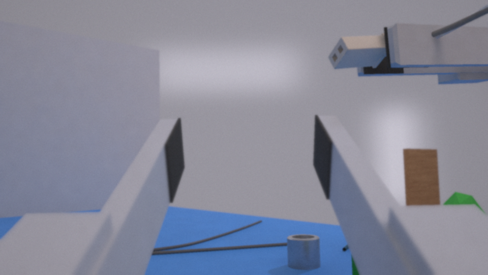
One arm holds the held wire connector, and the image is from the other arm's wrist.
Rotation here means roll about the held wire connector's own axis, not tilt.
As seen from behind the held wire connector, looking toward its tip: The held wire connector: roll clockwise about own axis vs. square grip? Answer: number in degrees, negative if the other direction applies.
29
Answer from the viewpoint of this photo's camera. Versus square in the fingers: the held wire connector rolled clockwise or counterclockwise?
counterclockwise
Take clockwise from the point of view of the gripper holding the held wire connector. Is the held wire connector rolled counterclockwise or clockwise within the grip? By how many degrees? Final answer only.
clockwise, 29°
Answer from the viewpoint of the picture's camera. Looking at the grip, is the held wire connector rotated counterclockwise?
yes
